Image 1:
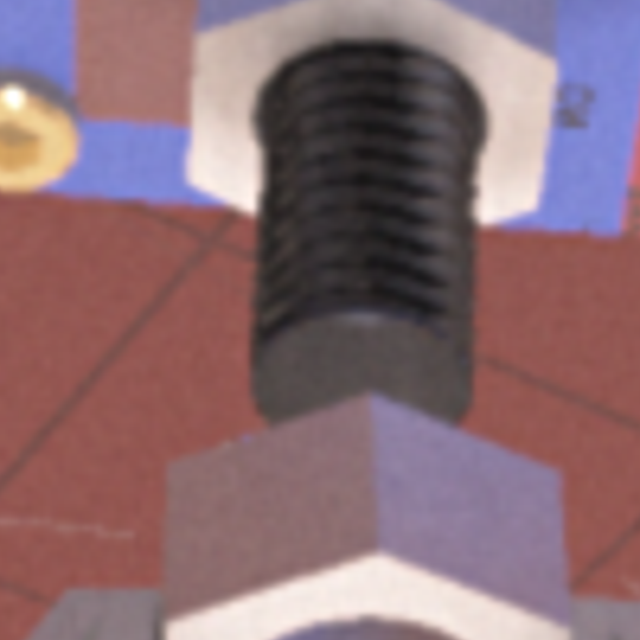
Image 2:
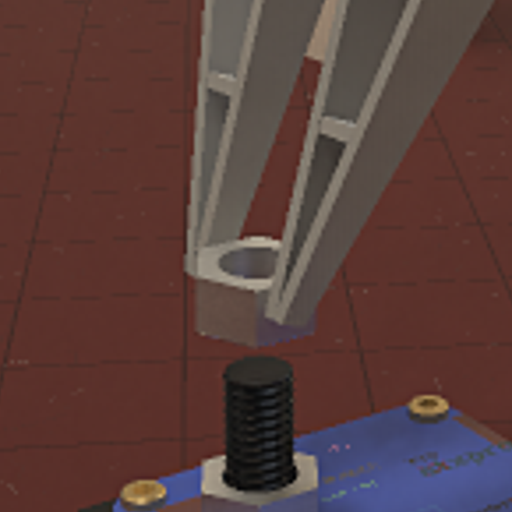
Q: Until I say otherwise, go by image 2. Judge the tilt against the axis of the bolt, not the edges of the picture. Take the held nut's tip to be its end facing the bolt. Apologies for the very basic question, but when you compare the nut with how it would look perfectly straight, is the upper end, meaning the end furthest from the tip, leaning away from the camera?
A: No
